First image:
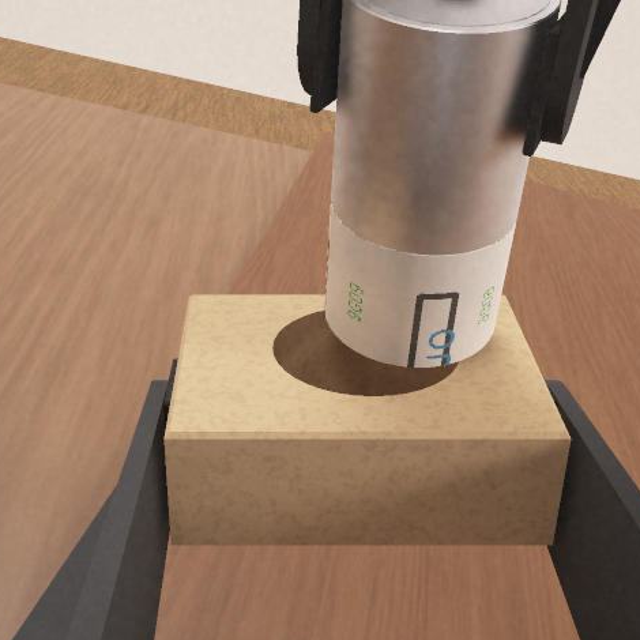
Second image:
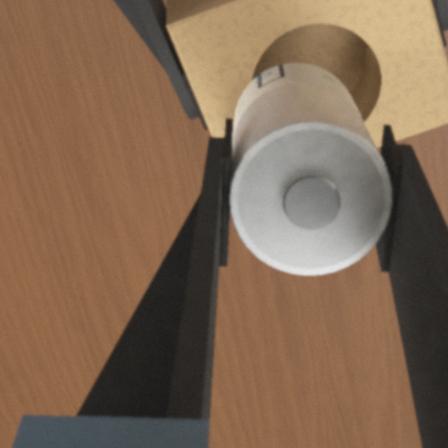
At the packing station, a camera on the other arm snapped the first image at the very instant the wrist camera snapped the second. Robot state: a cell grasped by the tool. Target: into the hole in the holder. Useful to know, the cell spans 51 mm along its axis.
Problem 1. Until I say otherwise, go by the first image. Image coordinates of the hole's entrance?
(365, 348)

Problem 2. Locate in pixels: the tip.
(409, 313)

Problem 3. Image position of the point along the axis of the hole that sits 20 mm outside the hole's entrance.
(372, 222)

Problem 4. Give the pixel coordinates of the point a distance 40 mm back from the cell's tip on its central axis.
(441, 64)

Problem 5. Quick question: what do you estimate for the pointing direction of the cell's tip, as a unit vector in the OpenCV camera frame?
[-0.02, 0.75, 0.66]

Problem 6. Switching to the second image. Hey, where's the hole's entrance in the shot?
(316, 86)

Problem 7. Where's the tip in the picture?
(295, 122)

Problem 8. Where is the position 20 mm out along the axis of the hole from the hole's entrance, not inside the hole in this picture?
(332, 126)

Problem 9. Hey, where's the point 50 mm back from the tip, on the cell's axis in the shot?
(311, 200)

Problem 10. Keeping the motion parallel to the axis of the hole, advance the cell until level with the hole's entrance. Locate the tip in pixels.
(293, 116)

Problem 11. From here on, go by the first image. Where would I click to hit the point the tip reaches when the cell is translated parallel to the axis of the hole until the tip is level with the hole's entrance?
(407, 332)

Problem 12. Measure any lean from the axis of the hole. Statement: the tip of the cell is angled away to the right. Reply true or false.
false

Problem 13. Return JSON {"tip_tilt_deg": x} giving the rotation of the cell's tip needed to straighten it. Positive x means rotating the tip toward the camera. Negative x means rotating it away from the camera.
{"tip_tilt_deg": 11.7}

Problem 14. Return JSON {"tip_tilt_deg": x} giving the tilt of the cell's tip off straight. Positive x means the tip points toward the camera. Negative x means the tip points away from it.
{"tip_tilt_deg": -11.7}

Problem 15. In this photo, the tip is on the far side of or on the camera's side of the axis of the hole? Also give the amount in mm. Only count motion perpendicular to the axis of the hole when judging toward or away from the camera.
far side, 5.7 mm

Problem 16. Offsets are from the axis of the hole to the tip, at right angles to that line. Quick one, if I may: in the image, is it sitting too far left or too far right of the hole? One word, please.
right

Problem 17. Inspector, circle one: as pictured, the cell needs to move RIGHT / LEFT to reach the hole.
Left

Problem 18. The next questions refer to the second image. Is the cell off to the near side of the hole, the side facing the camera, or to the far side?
far
